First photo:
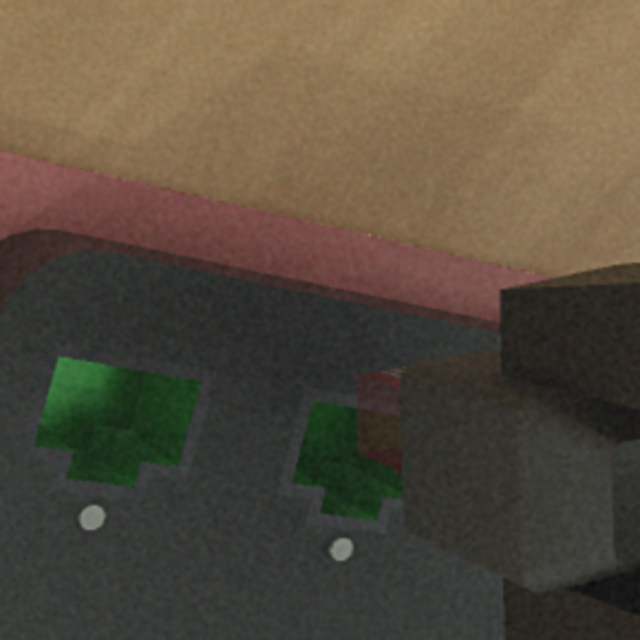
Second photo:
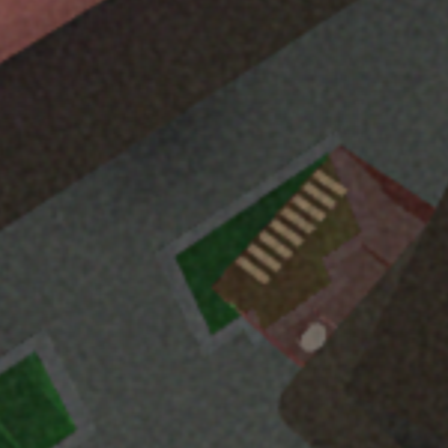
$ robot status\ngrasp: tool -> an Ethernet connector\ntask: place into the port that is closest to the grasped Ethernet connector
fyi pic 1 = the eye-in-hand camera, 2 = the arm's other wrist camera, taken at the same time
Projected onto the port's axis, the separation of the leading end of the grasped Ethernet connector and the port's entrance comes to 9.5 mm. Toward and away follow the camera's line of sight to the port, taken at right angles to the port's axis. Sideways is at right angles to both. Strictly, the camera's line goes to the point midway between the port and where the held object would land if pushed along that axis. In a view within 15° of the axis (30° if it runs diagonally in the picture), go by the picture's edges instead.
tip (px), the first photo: [418, 404]
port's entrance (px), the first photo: [365, 451]
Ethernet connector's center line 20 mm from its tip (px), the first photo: [535, 443]
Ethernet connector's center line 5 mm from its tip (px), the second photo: [345, 273]
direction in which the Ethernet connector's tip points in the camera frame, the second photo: [-0.62, -0.25, 0.75]
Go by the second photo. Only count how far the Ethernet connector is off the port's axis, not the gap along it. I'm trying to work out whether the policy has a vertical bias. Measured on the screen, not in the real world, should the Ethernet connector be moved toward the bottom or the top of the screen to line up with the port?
Bottom
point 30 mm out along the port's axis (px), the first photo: [520, 536]
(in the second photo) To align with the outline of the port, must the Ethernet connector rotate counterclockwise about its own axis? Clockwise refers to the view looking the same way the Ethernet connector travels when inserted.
no
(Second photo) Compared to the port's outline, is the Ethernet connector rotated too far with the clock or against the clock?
against
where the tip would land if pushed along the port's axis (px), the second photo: [230, 182]
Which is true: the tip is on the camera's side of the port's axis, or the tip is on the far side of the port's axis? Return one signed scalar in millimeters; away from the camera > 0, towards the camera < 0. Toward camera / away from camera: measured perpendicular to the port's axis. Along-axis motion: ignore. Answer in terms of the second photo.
-5.9
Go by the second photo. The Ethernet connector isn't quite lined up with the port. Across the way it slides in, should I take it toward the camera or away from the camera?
away
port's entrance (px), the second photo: [270, 243]
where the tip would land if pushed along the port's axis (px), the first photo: [374, 384]
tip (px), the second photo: [303, 243]
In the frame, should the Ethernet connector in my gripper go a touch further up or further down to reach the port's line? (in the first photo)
down
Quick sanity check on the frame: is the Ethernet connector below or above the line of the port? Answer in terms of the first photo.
Above
